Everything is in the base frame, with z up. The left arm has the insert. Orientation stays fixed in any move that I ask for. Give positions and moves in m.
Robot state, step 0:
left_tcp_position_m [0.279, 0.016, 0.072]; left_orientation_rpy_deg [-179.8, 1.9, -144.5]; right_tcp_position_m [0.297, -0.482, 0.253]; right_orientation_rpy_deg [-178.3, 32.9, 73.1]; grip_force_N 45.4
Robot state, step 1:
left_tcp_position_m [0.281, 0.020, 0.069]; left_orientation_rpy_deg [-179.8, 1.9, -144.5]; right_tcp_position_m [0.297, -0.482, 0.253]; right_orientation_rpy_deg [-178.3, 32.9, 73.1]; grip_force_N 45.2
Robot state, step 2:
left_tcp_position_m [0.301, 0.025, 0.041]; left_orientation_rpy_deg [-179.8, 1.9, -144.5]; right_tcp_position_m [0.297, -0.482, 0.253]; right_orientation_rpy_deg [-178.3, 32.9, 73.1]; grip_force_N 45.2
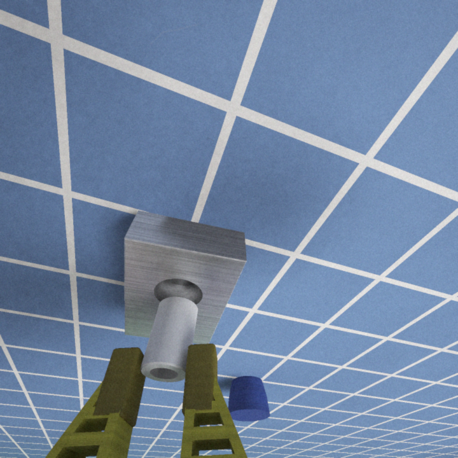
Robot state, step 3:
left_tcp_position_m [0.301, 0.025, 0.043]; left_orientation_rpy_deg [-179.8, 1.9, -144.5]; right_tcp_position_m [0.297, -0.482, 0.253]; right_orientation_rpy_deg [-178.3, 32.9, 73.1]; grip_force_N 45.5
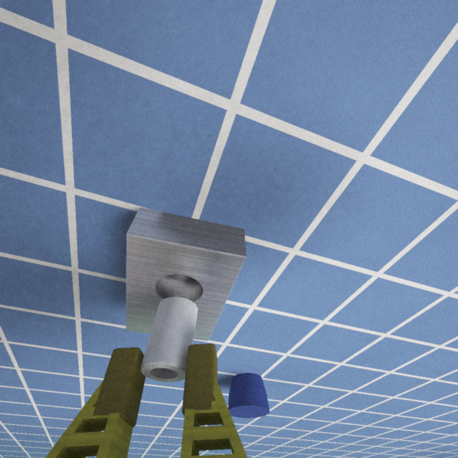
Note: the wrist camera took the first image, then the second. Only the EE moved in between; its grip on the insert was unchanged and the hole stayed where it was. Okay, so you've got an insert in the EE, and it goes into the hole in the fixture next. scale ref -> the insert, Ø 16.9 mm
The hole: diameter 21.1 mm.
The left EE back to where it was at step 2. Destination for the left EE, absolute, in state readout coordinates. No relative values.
[0.301, 0.025, 0.041]
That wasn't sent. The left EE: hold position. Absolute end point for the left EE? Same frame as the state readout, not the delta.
[0.301, 0.025, 0.043]
